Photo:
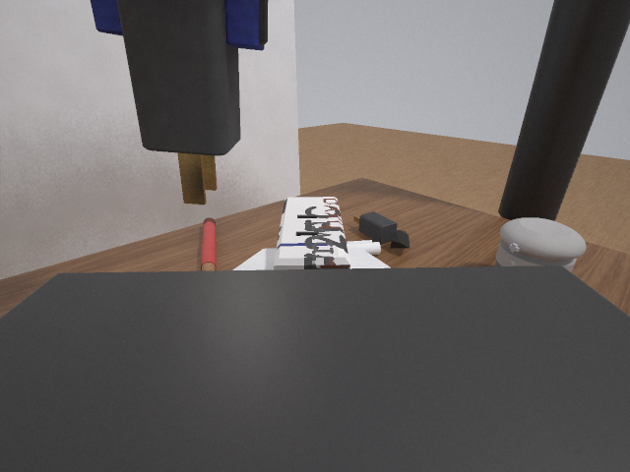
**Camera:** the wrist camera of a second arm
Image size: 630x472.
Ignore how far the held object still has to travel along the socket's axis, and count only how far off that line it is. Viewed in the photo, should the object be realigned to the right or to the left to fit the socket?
Right

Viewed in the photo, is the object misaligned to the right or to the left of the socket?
Left

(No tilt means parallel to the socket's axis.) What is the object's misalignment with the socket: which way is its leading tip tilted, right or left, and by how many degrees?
Left, 6 degrees
